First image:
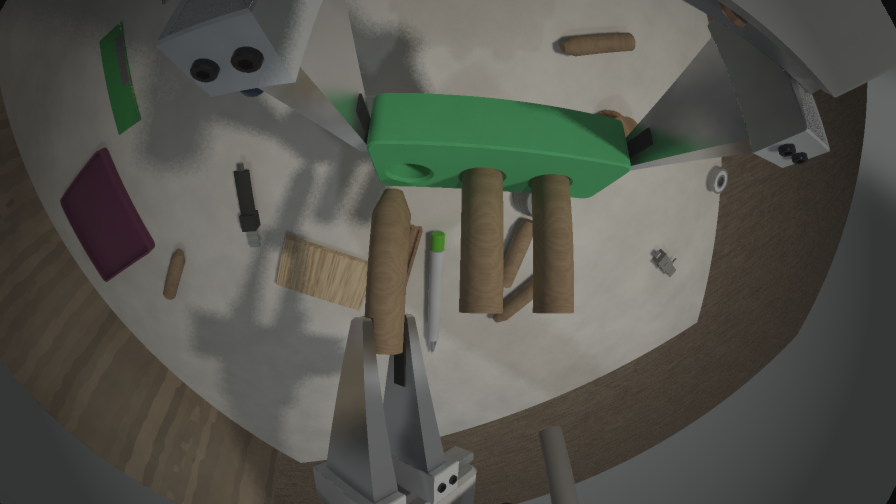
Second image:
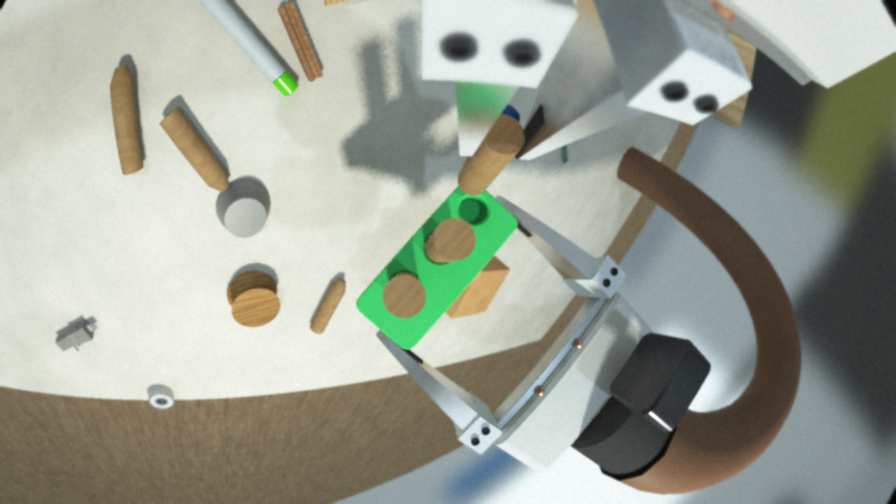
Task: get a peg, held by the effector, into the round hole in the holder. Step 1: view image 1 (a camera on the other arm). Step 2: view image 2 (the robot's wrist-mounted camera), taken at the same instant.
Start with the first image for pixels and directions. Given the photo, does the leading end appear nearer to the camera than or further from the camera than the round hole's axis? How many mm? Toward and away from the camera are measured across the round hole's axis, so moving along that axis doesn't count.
further, 10.4 mm
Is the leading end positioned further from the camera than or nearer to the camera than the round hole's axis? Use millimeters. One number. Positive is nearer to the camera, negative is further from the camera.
-10.4
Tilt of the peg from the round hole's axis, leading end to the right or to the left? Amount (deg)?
right, 1.1°
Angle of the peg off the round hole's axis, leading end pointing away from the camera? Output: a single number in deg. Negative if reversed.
-2.2
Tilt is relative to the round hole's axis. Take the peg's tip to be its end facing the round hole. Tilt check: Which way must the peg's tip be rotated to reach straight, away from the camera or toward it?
The tip must be rotated 2.2° away from the camera.
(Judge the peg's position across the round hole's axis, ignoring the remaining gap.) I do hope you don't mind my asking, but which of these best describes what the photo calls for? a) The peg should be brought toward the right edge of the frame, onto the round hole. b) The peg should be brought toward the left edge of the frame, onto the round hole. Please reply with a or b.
a
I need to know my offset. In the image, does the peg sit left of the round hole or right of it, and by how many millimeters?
Left of it, 5.5 mm
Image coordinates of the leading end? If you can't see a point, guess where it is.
(393, 191)
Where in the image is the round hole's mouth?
(409, 173)
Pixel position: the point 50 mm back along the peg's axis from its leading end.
(384, 320)
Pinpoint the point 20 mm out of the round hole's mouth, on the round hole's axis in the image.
(406, 226)
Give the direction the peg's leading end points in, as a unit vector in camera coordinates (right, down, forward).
[0.06, -0.99, 0.10]
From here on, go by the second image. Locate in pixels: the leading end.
(469, 186)
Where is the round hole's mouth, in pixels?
(474, 209)
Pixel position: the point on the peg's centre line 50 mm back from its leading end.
(494, 147)
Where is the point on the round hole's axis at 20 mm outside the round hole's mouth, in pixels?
(483, 201)
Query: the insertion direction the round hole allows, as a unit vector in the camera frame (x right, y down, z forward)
[-0.12, 0.03, 0.99]
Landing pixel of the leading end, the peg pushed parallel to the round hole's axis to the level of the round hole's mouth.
(468, 187)
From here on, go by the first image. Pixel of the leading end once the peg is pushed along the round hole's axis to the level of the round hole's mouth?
(394, 182)
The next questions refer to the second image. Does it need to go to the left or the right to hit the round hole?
right
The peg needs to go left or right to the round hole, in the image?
Right
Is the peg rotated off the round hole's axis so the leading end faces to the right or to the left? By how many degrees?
right, 0.6°
